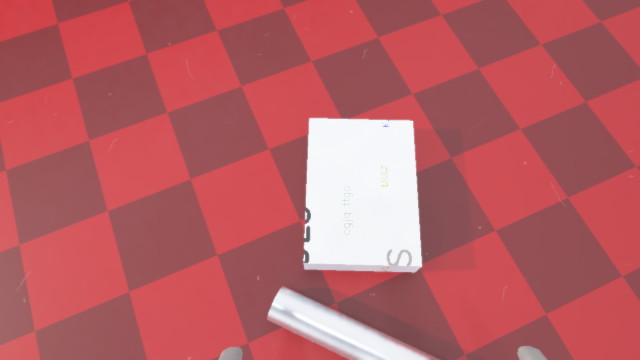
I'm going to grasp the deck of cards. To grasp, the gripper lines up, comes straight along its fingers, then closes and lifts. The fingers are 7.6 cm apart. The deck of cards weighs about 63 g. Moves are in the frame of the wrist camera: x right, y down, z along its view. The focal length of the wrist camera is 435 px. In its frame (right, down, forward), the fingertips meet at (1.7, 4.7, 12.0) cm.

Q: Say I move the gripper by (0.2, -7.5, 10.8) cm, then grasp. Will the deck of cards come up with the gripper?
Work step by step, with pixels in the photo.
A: Open fingertips: (283, 127) and (428, 127)
Their height above the table: 3.0 cm
Way in: clear.
Between the pads: nothing. They close 1.7 cm to the side of it.
Answer: No

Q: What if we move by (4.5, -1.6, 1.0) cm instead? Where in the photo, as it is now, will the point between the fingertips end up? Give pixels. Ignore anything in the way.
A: (525, 285)

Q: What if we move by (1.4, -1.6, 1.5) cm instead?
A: (417, 282)

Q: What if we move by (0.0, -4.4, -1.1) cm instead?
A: (386, 194)

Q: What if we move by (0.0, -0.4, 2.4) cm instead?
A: (370, 310)

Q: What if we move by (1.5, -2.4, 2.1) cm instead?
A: (416, 251)

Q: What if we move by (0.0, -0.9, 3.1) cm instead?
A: (367, 291)
